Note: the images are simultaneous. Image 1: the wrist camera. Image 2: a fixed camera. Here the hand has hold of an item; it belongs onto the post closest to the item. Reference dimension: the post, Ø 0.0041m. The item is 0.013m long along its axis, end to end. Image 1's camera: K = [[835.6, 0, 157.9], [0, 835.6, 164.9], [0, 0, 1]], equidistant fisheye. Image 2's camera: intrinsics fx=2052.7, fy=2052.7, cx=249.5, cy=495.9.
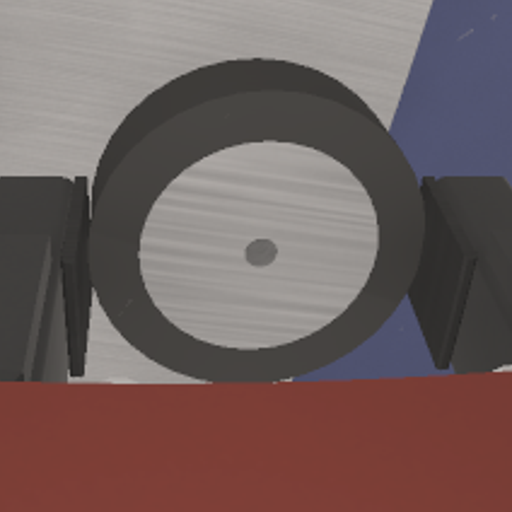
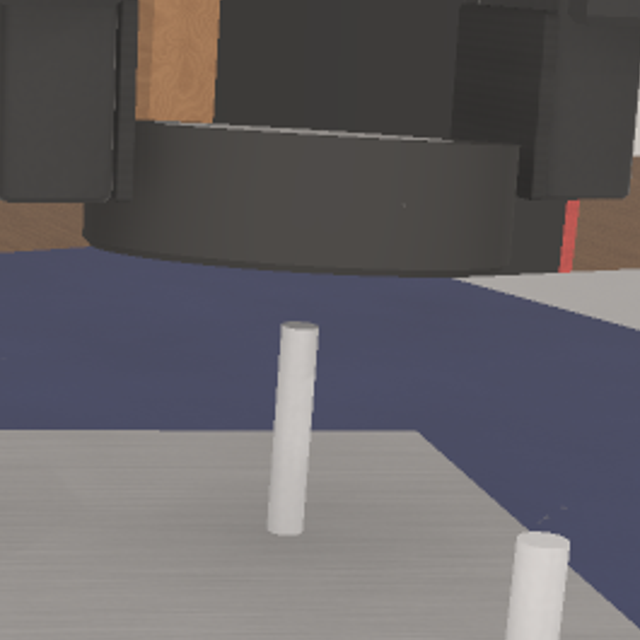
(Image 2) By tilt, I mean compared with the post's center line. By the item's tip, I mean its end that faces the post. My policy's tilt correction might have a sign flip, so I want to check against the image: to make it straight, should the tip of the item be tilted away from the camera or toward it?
The tip should be tilted away from the camera.

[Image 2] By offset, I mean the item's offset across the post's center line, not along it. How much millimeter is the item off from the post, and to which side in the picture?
1.1 mm to the left

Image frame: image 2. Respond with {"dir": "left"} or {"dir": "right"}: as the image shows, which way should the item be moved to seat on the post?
{"dir": "right"}
